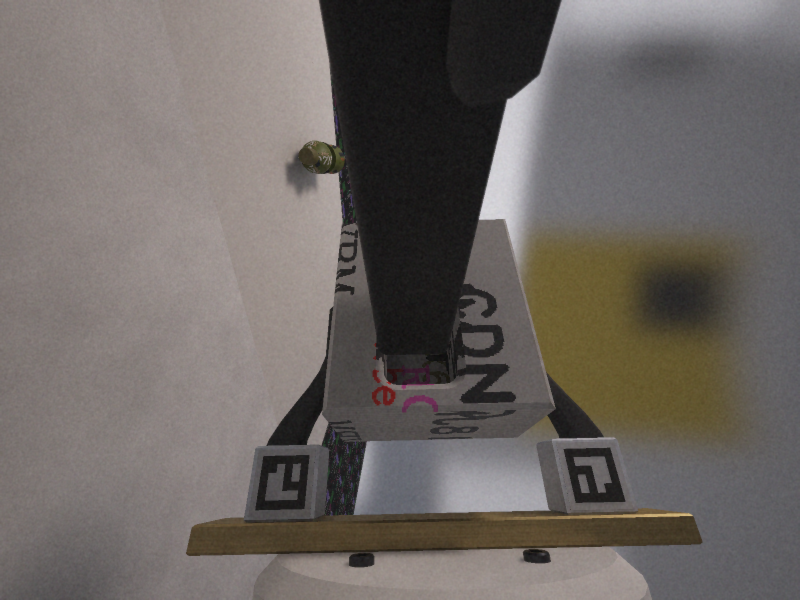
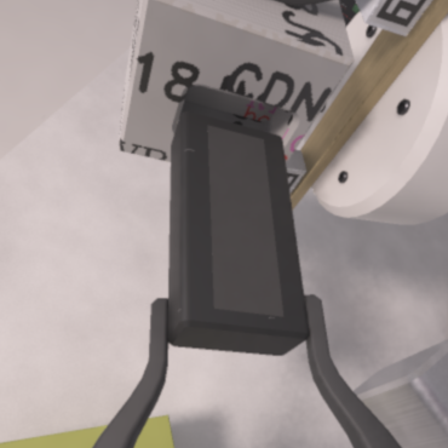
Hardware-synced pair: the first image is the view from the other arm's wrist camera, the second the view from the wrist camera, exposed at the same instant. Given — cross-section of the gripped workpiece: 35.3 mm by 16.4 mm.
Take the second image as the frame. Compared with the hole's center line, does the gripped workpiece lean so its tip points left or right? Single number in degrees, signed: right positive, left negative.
-0.1
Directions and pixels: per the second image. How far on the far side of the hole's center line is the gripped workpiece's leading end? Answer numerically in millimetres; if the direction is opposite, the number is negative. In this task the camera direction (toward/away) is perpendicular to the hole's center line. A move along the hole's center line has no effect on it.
+0.5
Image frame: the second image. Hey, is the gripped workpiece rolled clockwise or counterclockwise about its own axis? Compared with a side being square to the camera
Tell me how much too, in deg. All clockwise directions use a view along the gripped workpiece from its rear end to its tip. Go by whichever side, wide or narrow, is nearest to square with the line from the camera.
Clockwise, 23.4 degrees
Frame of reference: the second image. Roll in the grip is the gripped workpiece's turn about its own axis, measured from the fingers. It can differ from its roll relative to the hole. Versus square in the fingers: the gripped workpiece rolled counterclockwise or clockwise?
Clockwise
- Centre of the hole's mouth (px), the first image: [417, 314]
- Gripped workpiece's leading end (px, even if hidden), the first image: [410, 293]
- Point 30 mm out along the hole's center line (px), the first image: [421, 237]
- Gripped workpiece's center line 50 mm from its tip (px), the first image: [413, 87]
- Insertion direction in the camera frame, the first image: [0.02, 0.54, 0.84]
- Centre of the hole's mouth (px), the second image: [235, 125]
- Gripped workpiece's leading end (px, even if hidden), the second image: [226, 141]
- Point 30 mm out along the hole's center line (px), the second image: [240, 195]
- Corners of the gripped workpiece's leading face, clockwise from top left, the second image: [184, 111], [280, 136], [262, 166], [173, 145]
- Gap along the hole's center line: 6.1 mm
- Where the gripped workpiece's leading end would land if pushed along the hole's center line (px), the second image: [225, 127]
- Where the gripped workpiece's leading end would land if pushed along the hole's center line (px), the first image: [410, 305]
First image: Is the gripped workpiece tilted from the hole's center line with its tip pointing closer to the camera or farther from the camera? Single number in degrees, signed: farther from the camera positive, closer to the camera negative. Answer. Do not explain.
+0.2
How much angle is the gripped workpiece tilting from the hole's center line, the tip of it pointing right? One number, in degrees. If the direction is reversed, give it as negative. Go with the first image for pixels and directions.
0.0
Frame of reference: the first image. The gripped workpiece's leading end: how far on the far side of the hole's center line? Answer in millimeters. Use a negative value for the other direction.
+2.7
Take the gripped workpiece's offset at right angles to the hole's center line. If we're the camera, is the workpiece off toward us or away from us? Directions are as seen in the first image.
away from us
